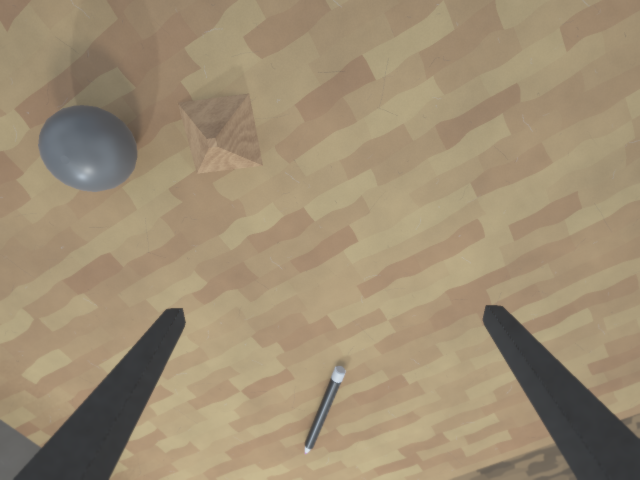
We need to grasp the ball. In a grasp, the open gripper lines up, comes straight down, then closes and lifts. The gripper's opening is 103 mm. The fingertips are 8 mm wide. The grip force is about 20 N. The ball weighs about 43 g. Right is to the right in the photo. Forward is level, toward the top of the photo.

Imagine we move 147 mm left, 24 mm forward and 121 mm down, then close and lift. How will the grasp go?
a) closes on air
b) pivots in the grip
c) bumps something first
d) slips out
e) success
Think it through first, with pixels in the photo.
Open fingertips: (3, 160) and (171, 159)
Their height above the table: 31 mm
Way in: clear.
The fingers overlap it by 20 mm from their tips.
Width at the pads: 49 mm
Once gripped, the pads press on it about 15° from head-on.
Weight: about 43 g
Center of mass: (90, 149), 5 mm horizontally from the middle of where it's gripped
The pads can hold that.
Answer: e

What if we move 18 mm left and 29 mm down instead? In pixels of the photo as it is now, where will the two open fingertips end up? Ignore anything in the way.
(164, 271) and (412, 269)

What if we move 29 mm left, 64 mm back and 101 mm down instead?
(206, 298) and (361, 297)

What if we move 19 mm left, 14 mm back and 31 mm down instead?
(170, 297) and (407, 295)

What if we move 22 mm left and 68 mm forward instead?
(59, 106) and (449, 101)
